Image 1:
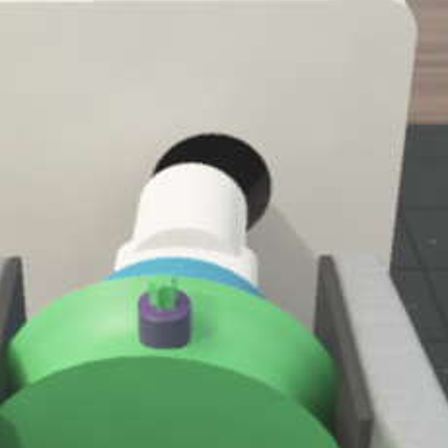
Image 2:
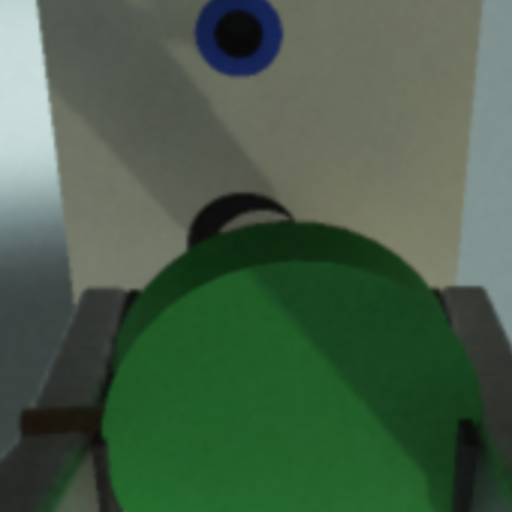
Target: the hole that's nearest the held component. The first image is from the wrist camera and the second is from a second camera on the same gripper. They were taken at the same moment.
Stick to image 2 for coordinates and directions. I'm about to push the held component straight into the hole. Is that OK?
Not yet. Swing the held component's back end 4 deg left and 8 deg away from the camera, pivoting on its leading end. Shift the held component 2 mm left. Then slide it straight in.
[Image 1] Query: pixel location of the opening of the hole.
(210, 189)
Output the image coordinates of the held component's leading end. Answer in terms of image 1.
(193, 207)
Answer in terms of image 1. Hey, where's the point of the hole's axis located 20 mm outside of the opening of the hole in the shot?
(216, 264)
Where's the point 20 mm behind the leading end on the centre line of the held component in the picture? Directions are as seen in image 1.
(182, 304)
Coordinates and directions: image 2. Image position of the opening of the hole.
(244, 245)
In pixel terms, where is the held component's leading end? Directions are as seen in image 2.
(261, 257)
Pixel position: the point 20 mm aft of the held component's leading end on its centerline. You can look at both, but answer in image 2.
(272, 316)
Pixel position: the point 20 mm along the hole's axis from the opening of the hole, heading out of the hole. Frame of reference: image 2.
(239, 318)
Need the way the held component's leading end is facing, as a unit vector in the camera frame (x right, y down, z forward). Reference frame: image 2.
[-0.07, -0.42, 0.91]
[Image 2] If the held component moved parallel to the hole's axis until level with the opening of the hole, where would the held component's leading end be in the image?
(261, 242)
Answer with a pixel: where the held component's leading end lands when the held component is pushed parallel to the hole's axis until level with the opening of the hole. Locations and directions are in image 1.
(192, 191)
